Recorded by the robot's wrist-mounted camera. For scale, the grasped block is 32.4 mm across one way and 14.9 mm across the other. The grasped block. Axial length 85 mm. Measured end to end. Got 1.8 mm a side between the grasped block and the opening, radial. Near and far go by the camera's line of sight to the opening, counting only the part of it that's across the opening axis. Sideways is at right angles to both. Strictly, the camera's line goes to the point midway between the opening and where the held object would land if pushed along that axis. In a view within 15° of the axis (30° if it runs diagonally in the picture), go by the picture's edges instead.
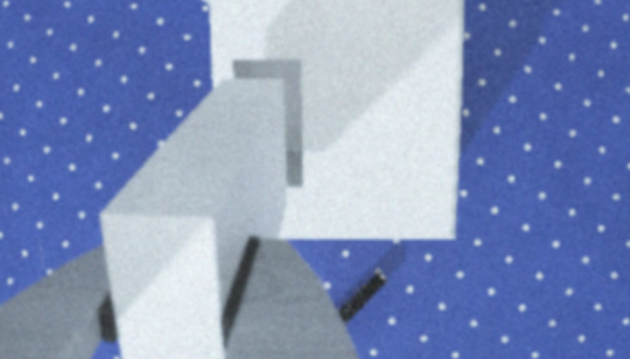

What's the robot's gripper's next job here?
It's lined up and straight, so push it straight in.

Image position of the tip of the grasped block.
(255,142)

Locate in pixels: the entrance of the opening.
(268,125)

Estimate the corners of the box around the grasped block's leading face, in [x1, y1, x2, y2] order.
[223, 78, 287, 203]

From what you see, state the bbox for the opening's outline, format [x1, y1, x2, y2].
[232, 58, 303, 188]

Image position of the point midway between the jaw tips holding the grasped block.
(205,247)

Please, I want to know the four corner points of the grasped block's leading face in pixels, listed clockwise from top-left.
(223,78), (283,78), (287,203), (229,202)

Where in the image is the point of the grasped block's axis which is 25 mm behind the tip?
(239,176)

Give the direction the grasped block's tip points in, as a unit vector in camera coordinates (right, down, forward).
[0.00, -0.21, 0.98]

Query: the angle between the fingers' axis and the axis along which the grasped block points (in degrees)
0

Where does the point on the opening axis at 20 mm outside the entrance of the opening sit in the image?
(257,147)

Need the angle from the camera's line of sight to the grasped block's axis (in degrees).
19

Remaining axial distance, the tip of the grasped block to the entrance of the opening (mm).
14.4 mm

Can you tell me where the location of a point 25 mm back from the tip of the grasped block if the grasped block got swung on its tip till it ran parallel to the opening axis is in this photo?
(239,176)

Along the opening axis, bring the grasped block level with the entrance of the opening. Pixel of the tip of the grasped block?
(263,126)

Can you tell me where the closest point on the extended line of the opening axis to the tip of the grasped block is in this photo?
(261,140)

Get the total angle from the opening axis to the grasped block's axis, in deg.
0
